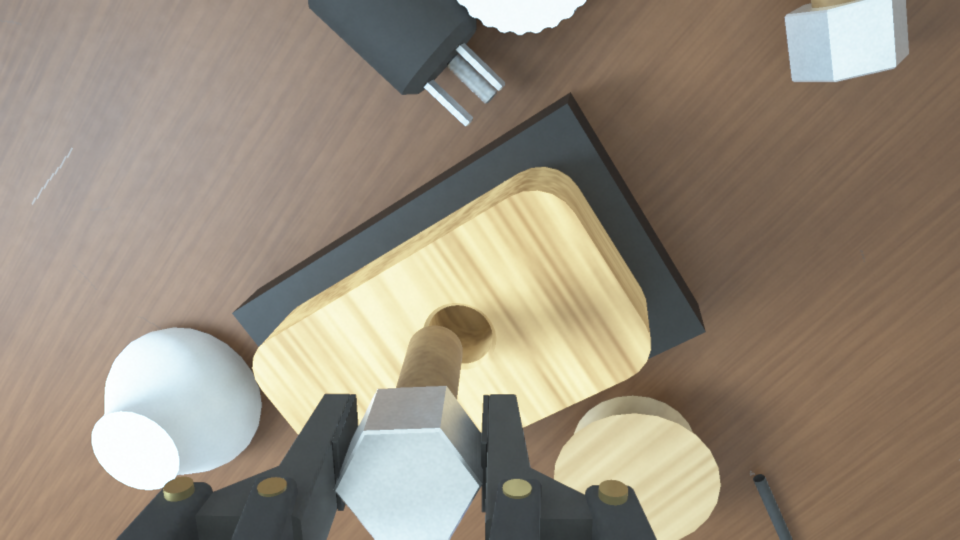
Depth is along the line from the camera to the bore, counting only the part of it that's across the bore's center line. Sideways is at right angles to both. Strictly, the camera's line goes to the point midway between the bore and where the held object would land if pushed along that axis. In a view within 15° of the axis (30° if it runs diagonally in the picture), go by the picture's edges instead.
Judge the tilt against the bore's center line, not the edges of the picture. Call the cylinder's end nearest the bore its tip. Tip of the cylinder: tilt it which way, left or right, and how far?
5° to the right
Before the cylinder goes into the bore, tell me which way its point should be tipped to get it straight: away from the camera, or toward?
Toward
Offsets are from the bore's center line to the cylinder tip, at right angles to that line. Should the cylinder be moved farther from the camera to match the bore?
No
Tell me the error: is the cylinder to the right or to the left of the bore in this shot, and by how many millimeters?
To the left, 5 millimeters
